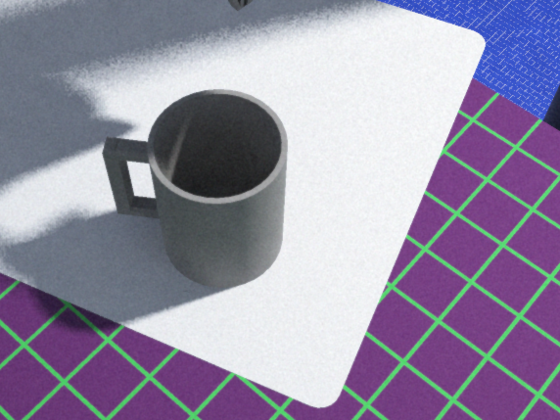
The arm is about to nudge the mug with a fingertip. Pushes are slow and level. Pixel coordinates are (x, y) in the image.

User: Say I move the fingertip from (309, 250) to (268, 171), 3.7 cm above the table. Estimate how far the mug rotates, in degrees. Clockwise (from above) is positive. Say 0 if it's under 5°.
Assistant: -30
